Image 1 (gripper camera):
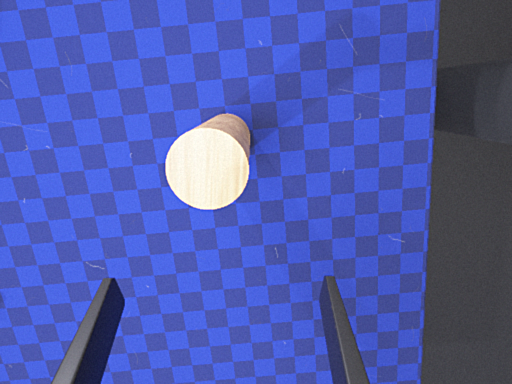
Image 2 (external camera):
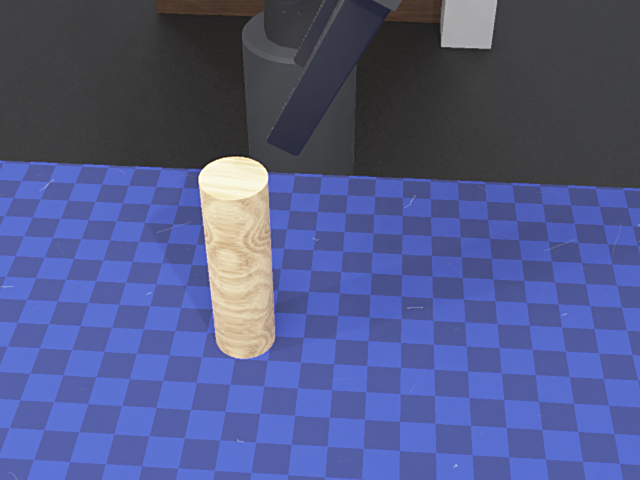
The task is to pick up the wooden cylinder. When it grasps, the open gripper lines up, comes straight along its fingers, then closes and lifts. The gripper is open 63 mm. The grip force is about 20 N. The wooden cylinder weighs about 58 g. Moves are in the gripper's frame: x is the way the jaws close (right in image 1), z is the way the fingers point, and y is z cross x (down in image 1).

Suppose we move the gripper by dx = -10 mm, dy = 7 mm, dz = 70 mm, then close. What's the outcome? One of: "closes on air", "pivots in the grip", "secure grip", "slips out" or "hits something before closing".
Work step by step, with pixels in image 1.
Open fingertips: (144, 172) and (275, 171)
Their height above the table: 85 mm
Way in: clear.
The fingers overlap it by 29 mm from their tips.
Width at the pads: 32 mm
Once gripped, the pads press on it head-on.
Weight: about 58 g
Center of mass: (220, 148)
The pads can hold that.
Answer: secure grip

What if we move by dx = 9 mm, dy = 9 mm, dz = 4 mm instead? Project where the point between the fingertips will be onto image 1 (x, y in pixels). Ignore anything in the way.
(249, 292)
